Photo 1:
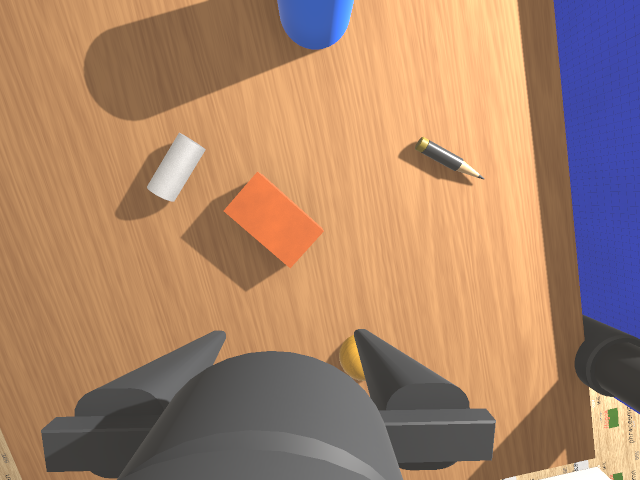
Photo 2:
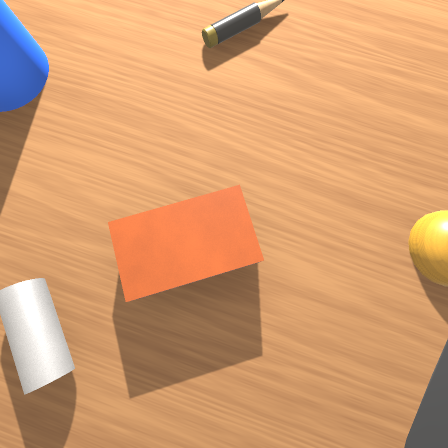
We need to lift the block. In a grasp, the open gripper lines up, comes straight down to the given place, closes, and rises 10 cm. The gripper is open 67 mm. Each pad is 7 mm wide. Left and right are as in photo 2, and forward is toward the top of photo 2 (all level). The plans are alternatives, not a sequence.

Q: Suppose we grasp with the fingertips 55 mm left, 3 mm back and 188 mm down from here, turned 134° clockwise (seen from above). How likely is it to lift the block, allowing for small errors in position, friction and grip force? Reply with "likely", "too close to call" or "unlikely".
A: too close to call

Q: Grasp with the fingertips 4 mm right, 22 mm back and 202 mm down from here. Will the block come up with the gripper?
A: No

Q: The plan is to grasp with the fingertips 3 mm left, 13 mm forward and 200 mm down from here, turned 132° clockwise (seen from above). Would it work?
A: No
